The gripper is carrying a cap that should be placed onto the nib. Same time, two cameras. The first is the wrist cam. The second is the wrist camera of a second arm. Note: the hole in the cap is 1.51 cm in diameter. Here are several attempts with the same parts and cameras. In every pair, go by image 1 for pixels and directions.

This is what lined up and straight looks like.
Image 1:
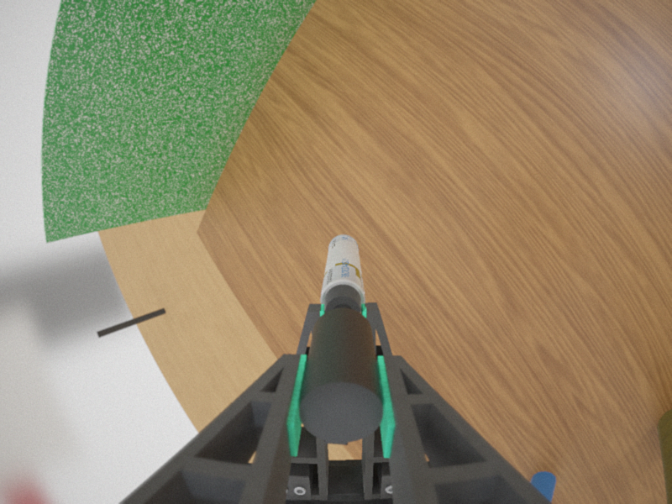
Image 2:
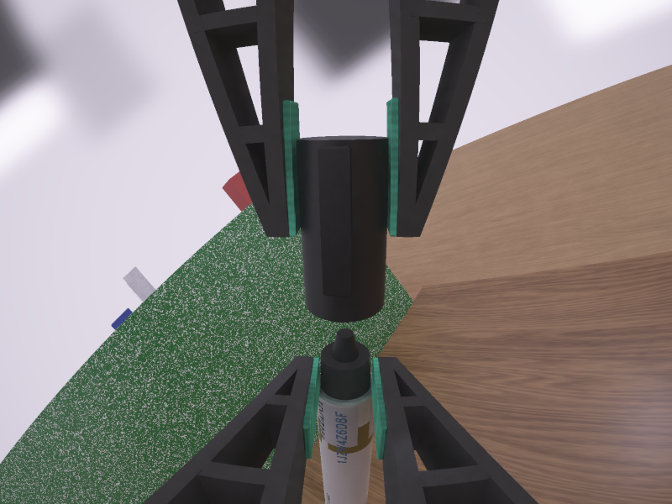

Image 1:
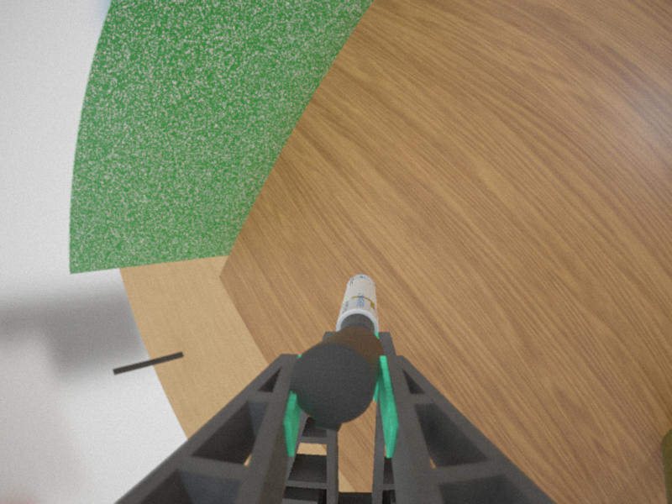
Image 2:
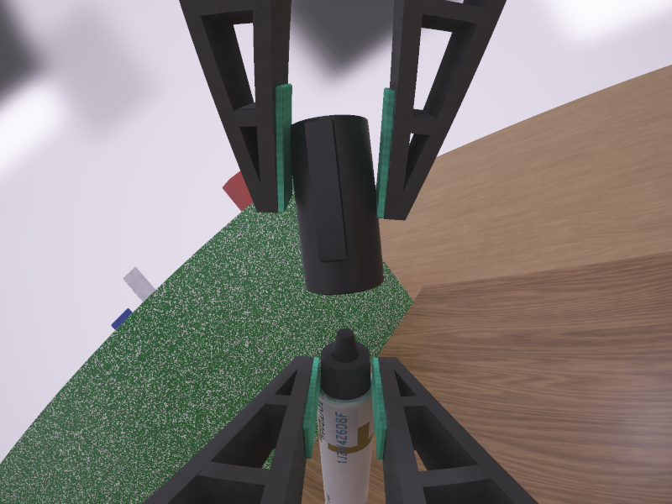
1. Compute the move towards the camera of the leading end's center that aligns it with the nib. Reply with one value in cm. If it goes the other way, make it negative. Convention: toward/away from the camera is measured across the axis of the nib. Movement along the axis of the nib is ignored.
-0.20
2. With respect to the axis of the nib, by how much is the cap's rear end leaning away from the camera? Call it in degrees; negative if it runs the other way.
-13
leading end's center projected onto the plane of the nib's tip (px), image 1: (356, 340)

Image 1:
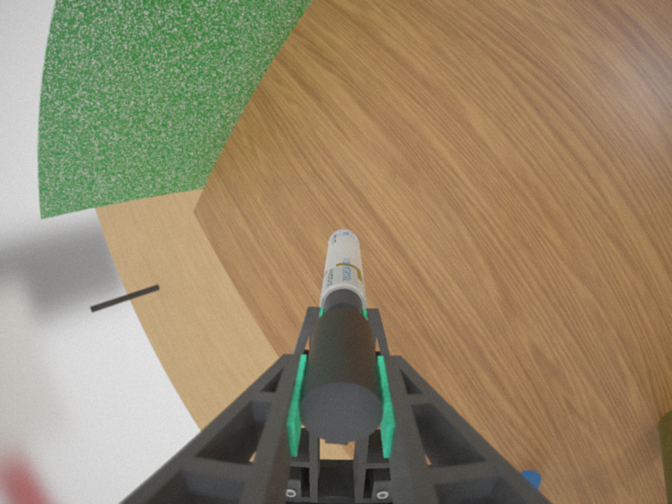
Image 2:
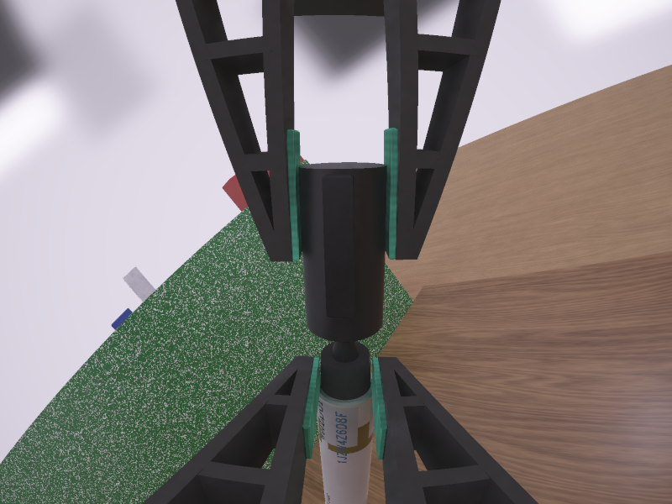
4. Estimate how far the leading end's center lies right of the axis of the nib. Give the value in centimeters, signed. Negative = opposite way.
-0.01
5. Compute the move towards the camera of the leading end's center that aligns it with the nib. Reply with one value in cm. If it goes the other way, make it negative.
-0.03
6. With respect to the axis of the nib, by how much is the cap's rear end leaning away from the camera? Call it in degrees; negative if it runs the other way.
-3
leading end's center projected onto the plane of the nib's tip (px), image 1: (342, 329)

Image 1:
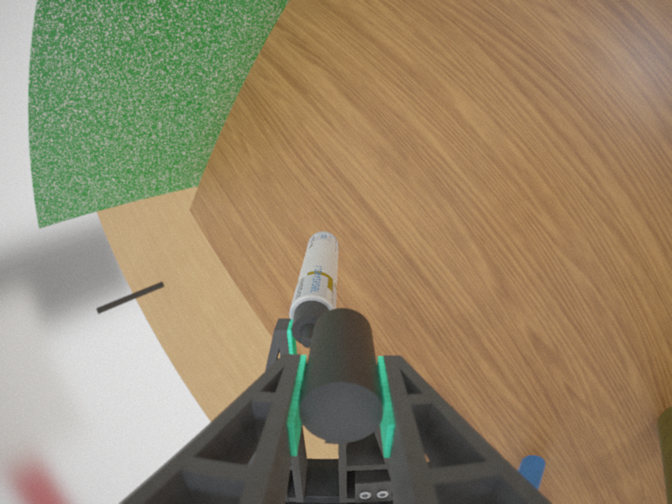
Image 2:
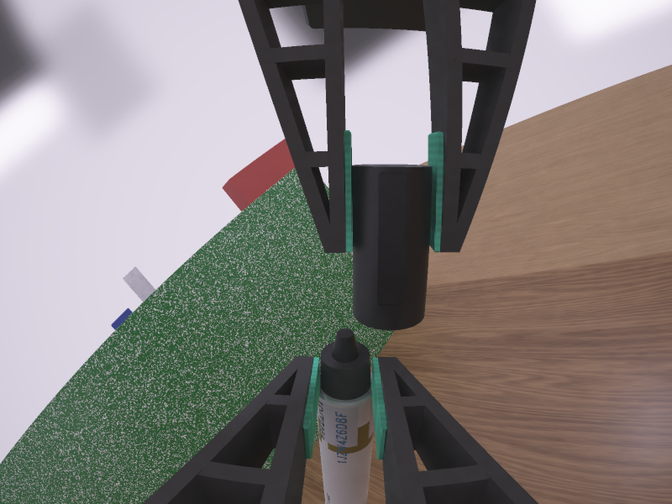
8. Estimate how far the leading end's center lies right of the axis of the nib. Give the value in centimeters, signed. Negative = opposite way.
1.09
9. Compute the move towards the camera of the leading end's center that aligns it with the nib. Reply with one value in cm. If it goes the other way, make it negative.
-0.65
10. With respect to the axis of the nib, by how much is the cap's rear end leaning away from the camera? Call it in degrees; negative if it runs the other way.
-5
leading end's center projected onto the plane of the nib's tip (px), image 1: (342, 330)

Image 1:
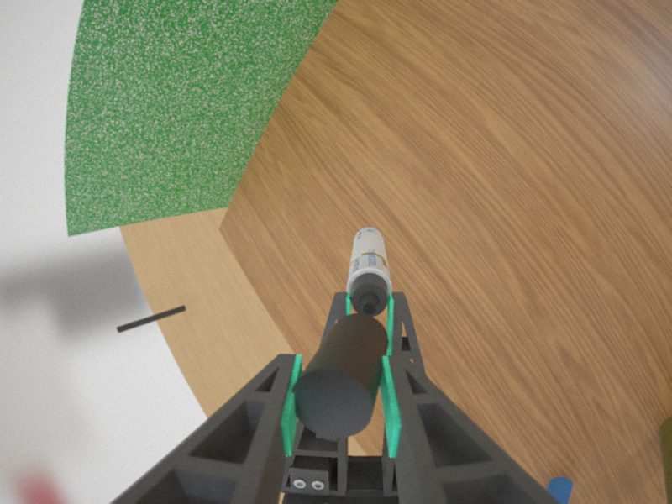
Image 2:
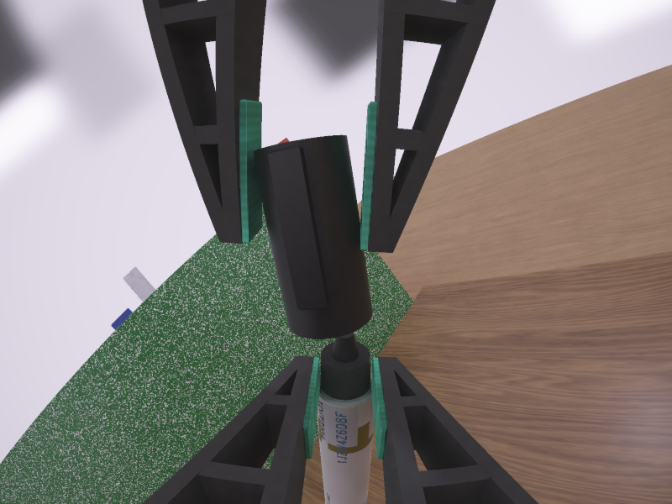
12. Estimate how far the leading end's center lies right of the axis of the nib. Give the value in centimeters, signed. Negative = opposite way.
-0.30
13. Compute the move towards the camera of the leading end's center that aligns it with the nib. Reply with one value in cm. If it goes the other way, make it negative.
0.72
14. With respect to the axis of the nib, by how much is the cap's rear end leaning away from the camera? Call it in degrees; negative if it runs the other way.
-6
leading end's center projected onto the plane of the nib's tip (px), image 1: (360, 327)
